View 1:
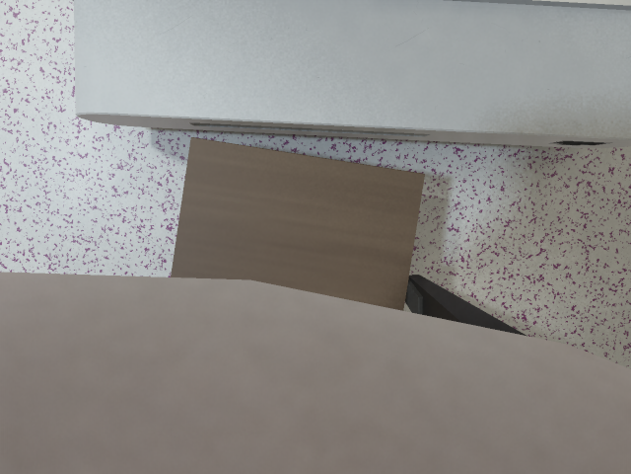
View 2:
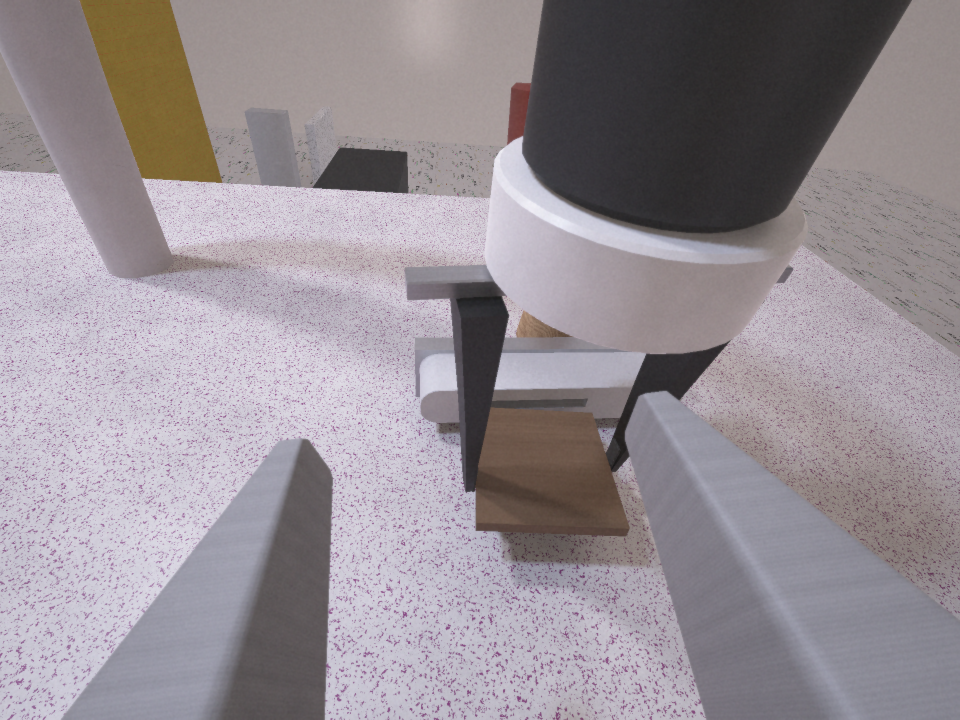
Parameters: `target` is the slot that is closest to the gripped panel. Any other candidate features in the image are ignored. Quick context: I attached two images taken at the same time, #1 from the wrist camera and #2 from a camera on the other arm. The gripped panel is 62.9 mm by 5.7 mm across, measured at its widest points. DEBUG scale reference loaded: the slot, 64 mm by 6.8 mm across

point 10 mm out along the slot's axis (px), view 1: (308, 167)
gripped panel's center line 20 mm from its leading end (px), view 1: (297, 229)

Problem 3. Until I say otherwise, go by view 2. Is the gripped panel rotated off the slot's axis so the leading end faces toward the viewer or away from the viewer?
away

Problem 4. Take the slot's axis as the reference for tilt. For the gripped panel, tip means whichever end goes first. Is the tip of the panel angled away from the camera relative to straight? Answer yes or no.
yes
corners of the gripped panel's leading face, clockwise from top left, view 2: (476, 406), (592, 412), (589, 420), (475, 414)
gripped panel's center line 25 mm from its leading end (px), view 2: (539, 447)
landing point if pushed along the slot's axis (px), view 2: (531, 403)
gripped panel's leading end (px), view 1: (308, 157)
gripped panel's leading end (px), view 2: (533, 413)
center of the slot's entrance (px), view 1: (310, 130)
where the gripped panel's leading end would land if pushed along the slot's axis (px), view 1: (309, 129)
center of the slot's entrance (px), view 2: (531, 404)
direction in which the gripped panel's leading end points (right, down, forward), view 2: [-0.01, -0.57, 0.82]

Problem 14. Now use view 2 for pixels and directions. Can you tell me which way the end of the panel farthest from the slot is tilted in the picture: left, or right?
Left

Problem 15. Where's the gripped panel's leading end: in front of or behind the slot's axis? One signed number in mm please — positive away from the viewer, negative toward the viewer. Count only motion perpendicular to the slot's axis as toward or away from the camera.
-0.3

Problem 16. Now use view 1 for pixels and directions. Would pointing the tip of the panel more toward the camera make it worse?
No
